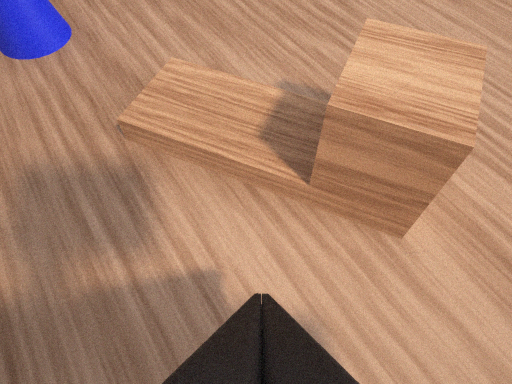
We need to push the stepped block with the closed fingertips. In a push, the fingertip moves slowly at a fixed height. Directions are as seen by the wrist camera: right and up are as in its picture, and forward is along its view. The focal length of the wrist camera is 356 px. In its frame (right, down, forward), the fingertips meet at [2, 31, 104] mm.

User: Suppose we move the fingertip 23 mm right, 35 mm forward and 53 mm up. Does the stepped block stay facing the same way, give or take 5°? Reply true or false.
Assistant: true

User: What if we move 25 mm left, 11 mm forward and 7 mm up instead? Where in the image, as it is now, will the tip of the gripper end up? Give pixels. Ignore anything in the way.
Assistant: [185, 267]

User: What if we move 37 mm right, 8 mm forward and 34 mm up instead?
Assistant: [376, 181]

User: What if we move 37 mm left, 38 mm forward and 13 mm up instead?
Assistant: [167, 237]

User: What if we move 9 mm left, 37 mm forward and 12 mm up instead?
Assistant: [237, 239]

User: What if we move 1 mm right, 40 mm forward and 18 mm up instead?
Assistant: [263, 225]

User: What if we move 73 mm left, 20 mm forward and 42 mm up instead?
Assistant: [51, 159]

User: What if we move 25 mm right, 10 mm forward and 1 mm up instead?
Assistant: [340, 285]
